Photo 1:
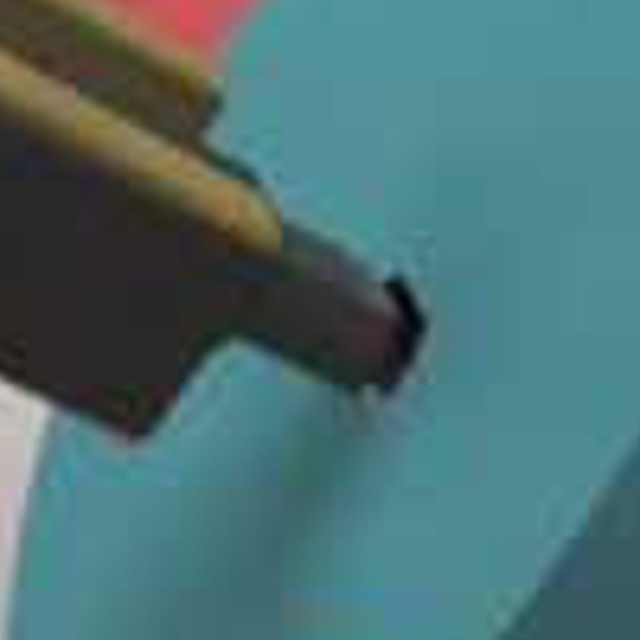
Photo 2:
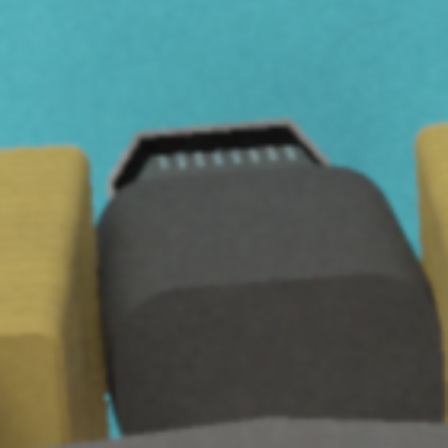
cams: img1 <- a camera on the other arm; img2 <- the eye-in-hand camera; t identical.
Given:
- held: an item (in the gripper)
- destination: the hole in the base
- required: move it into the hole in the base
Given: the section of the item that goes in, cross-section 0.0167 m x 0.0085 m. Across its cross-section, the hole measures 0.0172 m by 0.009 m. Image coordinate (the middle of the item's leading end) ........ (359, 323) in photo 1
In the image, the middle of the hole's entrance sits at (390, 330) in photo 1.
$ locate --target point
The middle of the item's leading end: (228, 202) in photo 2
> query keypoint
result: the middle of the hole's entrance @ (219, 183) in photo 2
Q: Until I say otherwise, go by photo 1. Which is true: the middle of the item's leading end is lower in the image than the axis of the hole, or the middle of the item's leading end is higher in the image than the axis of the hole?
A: lower
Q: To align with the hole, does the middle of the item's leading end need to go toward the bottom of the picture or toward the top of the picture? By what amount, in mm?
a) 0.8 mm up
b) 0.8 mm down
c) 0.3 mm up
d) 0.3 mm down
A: a
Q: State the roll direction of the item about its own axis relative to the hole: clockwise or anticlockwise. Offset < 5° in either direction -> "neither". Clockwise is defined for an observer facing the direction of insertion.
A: neither
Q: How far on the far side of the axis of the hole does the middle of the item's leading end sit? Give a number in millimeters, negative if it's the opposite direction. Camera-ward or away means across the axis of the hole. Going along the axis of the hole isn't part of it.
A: -0.4
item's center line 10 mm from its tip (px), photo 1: (279, 282)
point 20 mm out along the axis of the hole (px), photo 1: (227, 244)
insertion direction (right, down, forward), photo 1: [0.85, 0.42, 0.33]
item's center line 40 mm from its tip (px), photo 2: (278, 372)
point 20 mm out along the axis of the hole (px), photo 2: (227, 258)
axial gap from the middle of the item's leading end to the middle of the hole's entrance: 3.5 mm
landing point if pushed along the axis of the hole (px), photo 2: (226, 190)
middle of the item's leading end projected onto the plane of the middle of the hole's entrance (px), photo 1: (387, 338)
